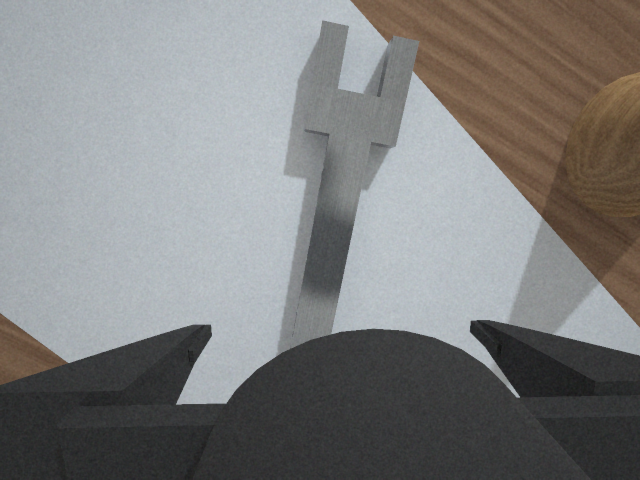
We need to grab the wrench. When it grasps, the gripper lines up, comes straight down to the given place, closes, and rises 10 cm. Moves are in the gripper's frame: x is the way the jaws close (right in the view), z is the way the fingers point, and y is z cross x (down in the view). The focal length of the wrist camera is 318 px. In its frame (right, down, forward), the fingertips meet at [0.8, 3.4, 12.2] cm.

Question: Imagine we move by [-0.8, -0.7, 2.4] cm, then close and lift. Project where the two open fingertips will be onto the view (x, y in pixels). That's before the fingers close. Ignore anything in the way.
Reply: [209, 290] and [428, 287]

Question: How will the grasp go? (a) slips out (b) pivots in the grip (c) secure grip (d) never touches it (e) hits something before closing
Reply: c
